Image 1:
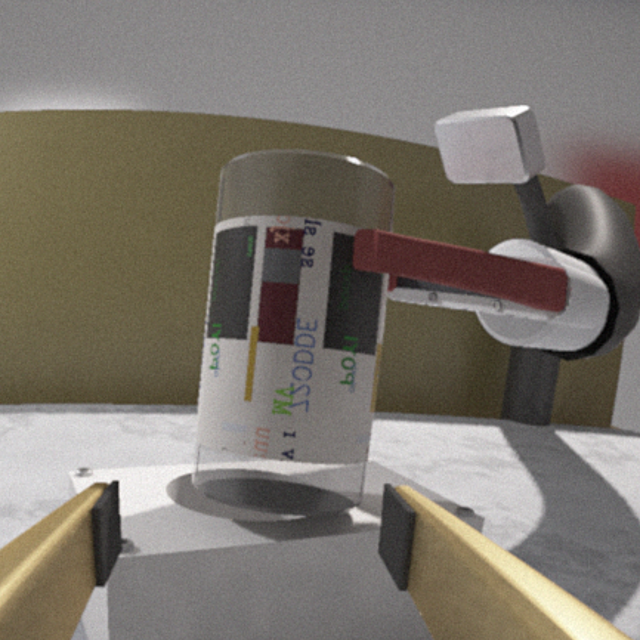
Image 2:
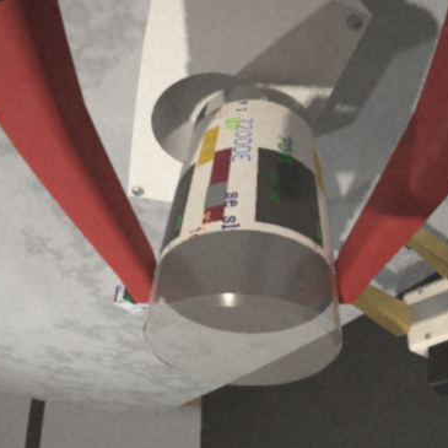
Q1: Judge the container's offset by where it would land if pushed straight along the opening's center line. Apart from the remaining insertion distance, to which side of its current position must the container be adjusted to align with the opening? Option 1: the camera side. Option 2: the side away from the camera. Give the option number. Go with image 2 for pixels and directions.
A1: 1

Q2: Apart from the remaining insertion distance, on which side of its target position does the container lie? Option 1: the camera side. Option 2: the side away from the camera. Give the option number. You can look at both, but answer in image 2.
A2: 2

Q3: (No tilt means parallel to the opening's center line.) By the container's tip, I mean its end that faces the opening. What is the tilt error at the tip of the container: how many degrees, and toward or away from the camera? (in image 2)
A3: 5.4° away from the camera

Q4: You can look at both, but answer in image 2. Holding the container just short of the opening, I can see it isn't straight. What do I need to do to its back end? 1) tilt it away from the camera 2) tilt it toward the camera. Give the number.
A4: 1

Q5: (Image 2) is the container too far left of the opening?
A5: no

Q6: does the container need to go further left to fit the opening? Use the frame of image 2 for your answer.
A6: yes

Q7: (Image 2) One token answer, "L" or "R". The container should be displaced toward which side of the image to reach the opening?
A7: L

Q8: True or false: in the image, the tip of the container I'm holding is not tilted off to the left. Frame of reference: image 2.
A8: True

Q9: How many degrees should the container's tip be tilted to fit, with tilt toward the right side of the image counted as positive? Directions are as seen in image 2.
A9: -3.6°

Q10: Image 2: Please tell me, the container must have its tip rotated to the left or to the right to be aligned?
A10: To the left.
